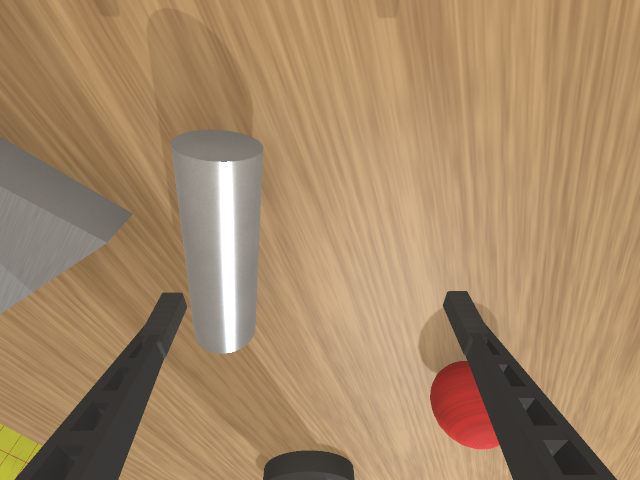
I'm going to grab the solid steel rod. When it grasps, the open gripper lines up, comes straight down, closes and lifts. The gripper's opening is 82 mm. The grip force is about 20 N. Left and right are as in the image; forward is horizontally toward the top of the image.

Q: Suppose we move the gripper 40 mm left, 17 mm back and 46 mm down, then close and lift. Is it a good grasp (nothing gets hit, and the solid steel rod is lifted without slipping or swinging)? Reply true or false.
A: true

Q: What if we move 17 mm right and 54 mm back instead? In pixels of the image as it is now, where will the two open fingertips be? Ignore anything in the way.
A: (259, 392) and (457, 390)

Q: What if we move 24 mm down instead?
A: (206, 252) and (423, 251)

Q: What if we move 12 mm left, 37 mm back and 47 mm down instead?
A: (210, 283) and (374, 283)
